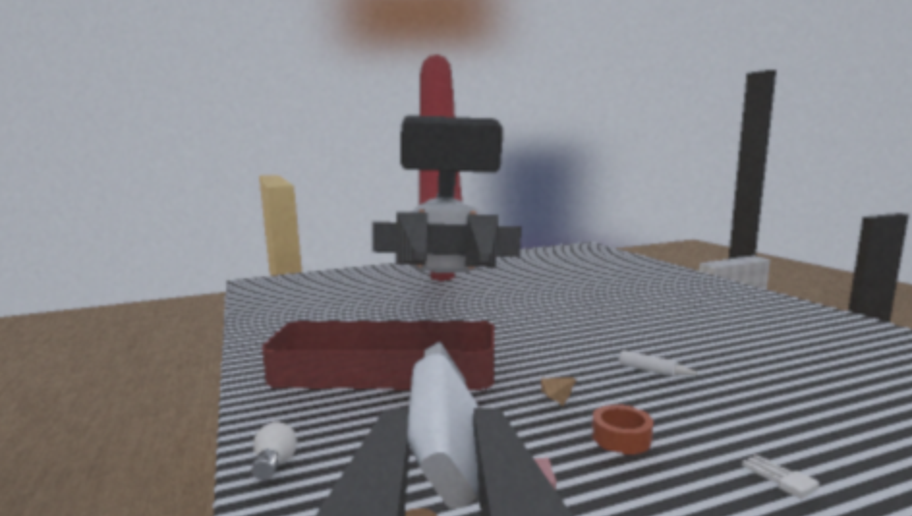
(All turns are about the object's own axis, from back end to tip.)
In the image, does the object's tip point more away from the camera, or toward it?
Away

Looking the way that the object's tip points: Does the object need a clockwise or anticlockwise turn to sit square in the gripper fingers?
Clockwise
